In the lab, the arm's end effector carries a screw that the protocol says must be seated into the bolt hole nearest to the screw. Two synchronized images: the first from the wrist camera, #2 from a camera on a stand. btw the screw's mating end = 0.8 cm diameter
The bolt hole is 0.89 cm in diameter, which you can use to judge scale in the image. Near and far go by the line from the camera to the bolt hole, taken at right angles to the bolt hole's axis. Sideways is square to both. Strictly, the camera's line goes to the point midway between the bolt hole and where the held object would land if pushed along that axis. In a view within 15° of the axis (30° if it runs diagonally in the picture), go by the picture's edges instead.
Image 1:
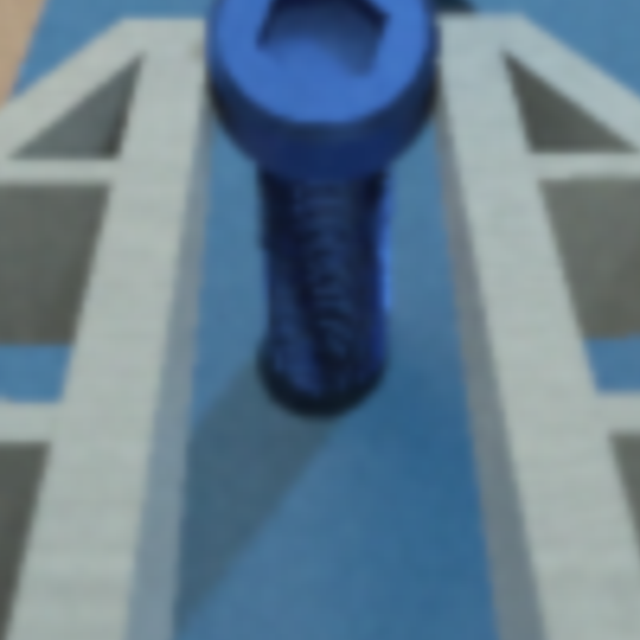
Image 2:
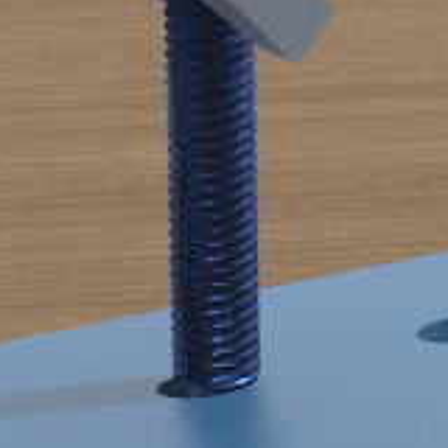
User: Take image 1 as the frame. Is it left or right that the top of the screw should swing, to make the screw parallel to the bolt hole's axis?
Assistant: Left
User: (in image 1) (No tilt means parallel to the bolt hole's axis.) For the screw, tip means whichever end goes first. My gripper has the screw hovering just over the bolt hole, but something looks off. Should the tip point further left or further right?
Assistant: Further right.
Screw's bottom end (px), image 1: (327, 341)
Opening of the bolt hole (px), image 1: (322, 356)
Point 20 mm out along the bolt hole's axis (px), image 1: (260, 239)
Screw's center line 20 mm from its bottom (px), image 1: (325, 220)
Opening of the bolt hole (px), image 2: (207, 383)
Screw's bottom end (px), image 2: (216, 373)
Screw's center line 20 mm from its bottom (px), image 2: (212, 164)
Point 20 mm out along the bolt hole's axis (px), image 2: (180, 165)
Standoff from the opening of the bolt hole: 0.8 mm
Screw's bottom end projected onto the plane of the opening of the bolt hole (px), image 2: (217, 382)
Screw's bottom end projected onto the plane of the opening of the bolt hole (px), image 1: (329, 345)
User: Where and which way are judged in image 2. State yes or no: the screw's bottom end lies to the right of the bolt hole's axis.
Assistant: Yes
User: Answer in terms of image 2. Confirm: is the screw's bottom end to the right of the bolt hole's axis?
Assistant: Yes
